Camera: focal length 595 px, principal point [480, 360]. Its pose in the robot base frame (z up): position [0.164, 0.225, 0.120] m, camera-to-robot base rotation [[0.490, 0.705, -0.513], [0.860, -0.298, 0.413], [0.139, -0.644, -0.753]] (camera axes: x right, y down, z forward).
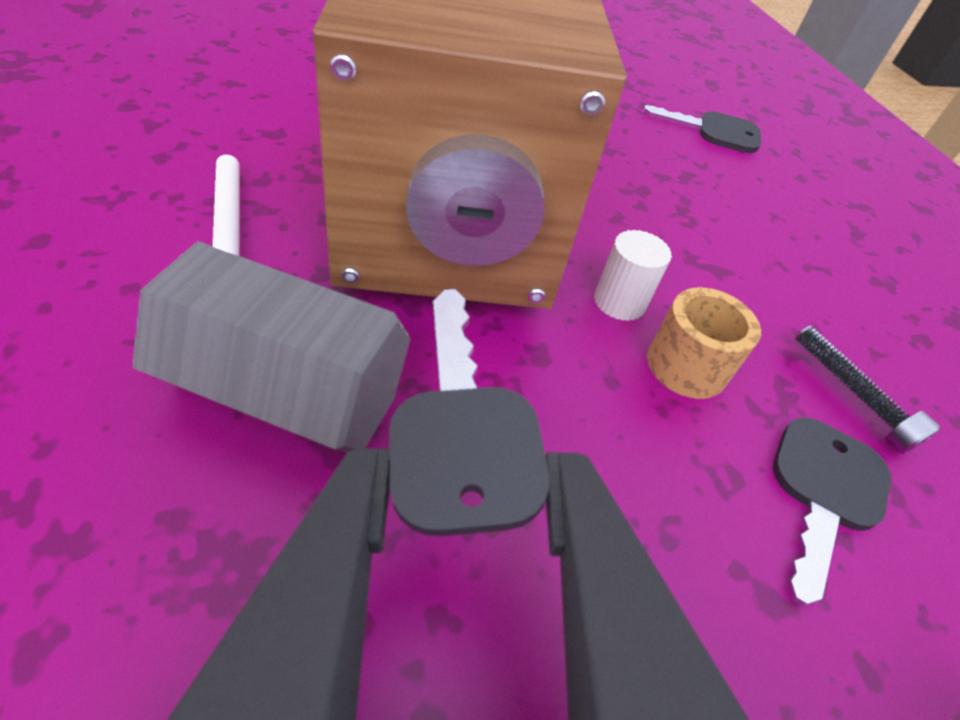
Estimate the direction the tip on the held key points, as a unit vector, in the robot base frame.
[-0.92, 0.39, 0.04]
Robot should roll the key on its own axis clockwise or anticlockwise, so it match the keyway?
clockwise
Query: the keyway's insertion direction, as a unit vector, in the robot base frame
[-0.87, 0.50, 0.00]
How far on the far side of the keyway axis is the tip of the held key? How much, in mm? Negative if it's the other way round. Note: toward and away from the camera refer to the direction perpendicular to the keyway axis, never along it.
+8.5
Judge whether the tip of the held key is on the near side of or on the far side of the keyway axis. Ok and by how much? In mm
far side, 8.5 mm
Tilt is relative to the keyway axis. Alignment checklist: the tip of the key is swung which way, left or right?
left
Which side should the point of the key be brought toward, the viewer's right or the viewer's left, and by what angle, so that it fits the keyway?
The viewer's right, 7°
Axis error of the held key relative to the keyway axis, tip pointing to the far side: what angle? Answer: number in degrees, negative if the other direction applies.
-3
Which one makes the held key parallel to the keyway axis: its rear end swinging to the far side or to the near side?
near side
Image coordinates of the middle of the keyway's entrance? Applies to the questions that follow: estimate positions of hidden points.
[475, 212]
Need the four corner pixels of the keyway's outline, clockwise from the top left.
[457, 205], [494, 209], [492, 219], [456, 215]
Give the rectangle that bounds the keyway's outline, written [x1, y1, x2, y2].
[456, 205, 494, 219]
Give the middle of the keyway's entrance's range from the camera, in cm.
13.6 cm
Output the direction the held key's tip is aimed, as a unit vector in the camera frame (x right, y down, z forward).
[-0.11, -0.79, 0.60]
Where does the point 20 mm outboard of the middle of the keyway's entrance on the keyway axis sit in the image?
[474, 272]
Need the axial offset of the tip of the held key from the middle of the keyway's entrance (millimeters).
17.1 mm
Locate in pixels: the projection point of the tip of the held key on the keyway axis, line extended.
[474, 263]
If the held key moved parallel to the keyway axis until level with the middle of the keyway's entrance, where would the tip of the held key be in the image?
[453, 242]
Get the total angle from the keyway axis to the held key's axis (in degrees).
7°
